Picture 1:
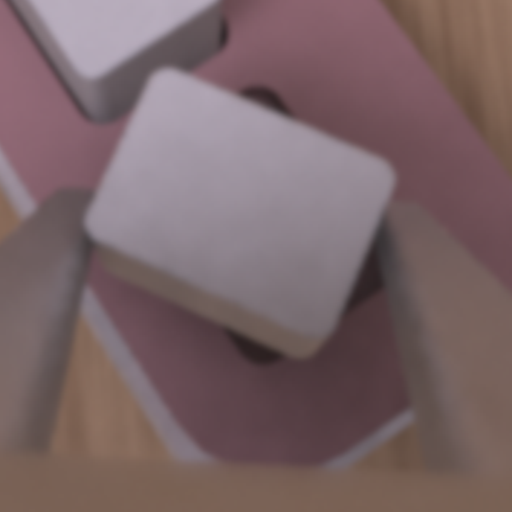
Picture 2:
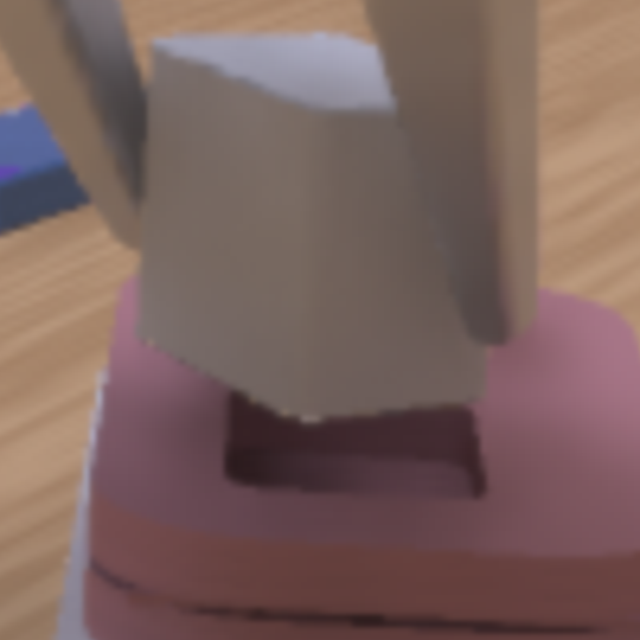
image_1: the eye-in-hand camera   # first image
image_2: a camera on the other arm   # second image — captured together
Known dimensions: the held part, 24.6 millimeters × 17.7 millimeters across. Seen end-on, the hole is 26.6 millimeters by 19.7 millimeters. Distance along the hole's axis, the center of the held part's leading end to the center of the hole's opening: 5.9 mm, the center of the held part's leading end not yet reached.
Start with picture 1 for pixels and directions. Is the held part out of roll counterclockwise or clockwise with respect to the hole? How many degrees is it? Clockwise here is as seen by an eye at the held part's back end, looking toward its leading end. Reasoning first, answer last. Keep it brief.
Across its leading end, its midline runs from (129, 190) to (342, 286)
Matched to the hole, that would run from (170, 142) to (302, 336)
So it's rolled about 32° counterclockwise
Answer: 32° counterclockwise
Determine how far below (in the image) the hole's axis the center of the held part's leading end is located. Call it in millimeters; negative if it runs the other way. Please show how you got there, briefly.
Leading end at (234, 237), hole at (260, 221)
Gap along the axis ≈ 5.9 mm
Pushed straight in, it lands at (233, 245)
Its miss has a component of 24.0 px toward the bottom of the picture
Scale that way ≈ 9.15 px/mm
Offset = 24.0 / 9.15 = 2.6 mm
Answer: 2.6
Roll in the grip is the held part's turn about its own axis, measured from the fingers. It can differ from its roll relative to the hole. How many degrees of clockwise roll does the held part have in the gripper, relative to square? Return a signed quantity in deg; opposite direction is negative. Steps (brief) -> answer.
Across its leading end, its midline runs from (129, 190) to (342, 286)
Square in the fingers, that would run from (119, 232) to (351, 242)
So it's rolled about 22° clockwise
Answer: 22
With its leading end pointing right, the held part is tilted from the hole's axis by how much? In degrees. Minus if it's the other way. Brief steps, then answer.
Leading end at (234, 237)
20 mm back along its center line: (239, 205)
If it were straight, that would be at (239, 205)
The difference has a component of 0.0 px left
At about 10.69 px/mm, that's 0.0 / 10.69 = 0.0 mm
Its back end leans asin(0.0 / 20) = 0° that way
Answer: 0
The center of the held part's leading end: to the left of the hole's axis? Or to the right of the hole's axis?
Left
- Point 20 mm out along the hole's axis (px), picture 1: (267, 188)
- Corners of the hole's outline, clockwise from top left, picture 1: (119, 171), (264, 75), (405, 273), (255, 376)
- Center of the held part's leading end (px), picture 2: (308, 368)
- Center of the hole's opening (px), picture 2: (354, 441)
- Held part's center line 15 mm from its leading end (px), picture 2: (321, 180)
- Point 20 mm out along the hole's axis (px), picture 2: (372, 194)
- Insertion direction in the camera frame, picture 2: [-0.14, 0.94, 0.31]
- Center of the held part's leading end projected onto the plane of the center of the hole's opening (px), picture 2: (303, 440)
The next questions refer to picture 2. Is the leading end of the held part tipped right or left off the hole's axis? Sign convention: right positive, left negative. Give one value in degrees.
0
